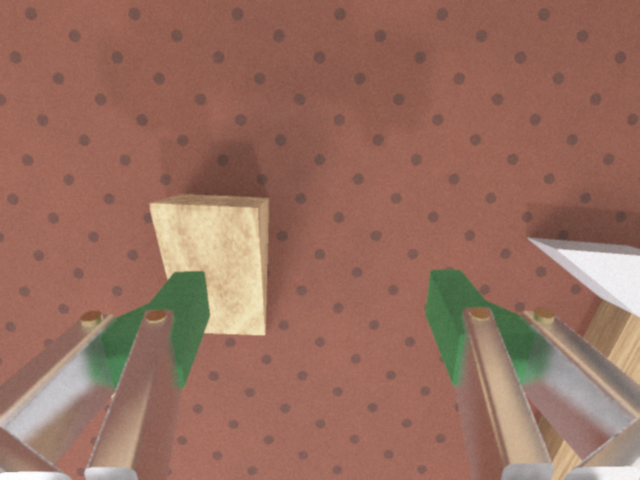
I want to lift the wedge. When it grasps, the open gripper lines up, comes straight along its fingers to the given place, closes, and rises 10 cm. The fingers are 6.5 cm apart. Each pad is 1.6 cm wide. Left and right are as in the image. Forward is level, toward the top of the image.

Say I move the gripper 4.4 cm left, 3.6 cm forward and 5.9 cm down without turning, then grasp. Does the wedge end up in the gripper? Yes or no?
No

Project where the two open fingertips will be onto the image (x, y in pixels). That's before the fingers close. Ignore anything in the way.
(130, 165) and (289, 164)

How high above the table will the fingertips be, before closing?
2.6 cm

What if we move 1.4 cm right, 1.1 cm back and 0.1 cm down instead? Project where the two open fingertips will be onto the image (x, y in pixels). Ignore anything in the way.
(255, 328) and (470, 327)

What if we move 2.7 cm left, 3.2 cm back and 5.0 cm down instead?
(173, 333) and (330, 332)

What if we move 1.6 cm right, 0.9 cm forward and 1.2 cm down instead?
(267, 254) and (470, 253)

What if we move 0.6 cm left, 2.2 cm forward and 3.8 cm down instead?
(212, 206) and (387, 206)

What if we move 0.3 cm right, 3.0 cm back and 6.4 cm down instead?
(250, 317) and (395, 316)

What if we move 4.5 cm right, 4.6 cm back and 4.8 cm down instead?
(347, 364) and (502, 363)

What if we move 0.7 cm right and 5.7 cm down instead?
(255, 253) and (410, 252)

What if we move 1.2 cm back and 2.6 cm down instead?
(226, 305) and (408, 304)
